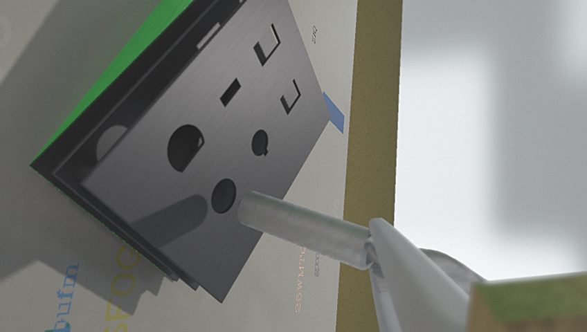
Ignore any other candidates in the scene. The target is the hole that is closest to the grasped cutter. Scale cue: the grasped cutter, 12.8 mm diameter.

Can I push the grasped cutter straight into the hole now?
Not yet. Swing the grasped cutter's rear end 2.5° toward the top of the picture and 2.0° to the near side, pivoting on its leading end. Move the grasped cutter 0.001 m toward the top of the picture. Then guide it straight in.
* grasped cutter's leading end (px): [246, 206]
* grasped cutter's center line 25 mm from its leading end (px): [303, 226]
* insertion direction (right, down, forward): [-0.83, -0.17, 0.53]
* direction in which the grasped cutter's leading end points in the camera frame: [-0.83, -0.22, 0.51]
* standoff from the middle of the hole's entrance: 0.012 m
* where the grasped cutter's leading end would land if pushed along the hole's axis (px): [222, 199]
